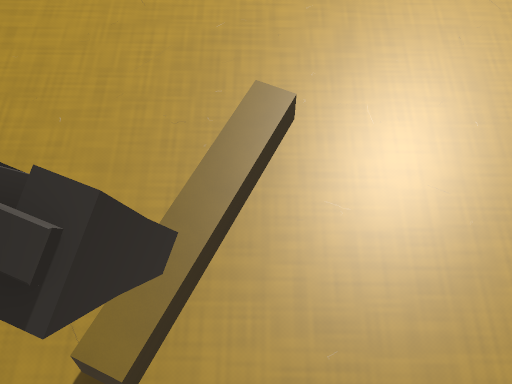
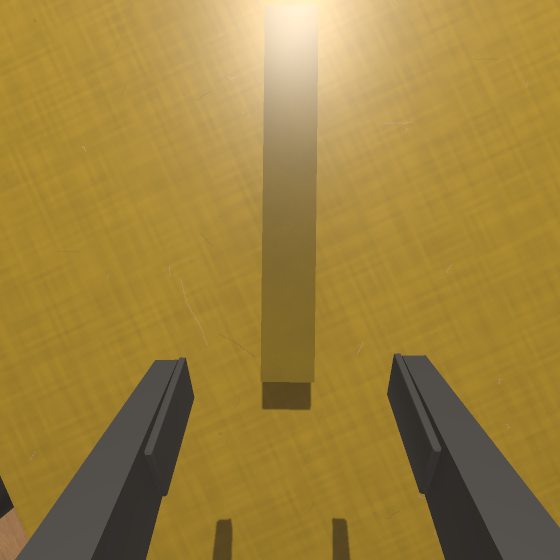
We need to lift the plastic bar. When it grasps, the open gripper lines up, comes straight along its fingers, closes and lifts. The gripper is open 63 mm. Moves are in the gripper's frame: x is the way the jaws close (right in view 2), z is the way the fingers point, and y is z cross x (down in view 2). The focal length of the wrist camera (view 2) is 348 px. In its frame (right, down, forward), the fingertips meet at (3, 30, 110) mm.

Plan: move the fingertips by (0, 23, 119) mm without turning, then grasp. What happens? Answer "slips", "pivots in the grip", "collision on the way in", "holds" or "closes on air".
holds

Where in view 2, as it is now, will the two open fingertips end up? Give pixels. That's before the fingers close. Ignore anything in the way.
(239, 266) and (336, 264)

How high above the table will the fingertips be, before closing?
17 mm
